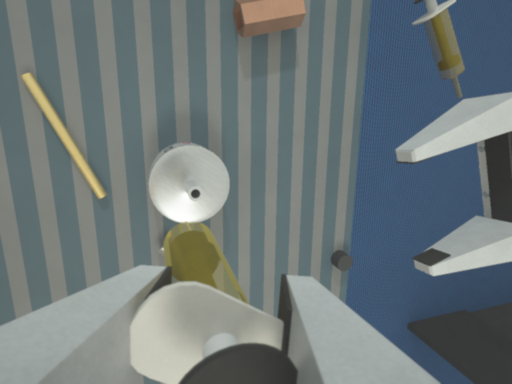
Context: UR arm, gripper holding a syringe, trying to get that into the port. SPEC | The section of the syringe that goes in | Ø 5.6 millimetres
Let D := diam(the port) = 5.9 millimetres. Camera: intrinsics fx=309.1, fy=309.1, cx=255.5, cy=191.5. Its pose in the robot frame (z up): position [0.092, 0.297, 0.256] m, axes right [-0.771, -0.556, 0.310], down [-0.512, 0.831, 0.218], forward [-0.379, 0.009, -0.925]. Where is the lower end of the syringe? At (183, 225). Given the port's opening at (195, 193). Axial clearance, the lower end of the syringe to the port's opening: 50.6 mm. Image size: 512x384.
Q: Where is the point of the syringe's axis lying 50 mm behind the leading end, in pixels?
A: (198, 275)

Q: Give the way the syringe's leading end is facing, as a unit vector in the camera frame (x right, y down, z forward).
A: [-0.31, -0.22, 0.93]

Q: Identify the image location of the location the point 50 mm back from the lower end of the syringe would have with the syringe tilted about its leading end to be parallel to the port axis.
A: (198, 275)

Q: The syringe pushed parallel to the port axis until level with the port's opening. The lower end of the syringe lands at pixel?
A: (176, 199)

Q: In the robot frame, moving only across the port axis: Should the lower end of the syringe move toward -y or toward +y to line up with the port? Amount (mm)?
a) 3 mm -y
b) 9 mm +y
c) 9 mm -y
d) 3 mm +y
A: c

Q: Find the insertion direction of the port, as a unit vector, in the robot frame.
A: [0.00, 0.00, -1.00]

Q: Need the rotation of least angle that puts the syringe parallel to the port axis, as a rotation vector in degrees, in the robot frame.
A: [0, 0, 0]

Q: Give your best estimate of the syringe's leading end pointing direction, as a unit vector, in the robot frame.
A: [0.00, 0.00, -1.00]

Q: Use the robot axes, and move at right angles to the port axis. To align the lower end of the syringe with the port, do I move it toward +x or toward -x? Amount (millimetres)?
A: -x, 8 mm

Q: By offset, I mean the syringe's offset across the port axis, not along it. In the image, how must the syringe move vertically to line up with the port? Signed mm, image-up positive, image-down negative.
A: +2 mm

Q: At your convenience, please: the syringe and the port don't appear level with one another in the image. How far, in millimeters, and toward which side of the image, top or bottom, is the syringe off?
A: Toward the bottom, 2 mm
